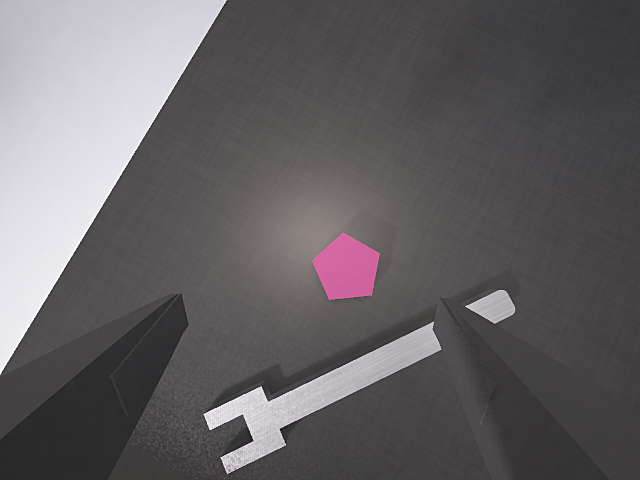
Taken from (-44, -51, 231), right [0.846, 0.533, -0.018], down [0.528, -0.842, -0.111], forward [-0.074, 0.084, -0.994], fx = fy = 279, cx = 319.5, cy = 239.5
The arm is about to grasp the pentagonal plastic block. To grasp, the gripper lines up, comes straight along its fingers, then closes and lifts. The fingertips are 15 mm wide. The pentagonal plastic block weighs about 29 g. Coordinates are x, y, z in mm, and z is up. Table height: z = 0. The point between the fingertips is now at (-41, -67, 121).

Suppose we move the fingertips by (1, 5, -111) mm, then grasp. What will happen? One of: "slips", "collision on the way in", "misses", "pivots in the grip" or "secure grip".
secure grip

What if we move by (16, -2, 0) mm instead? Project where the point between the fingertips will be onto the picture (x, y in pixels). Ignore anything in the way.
(342, 338)
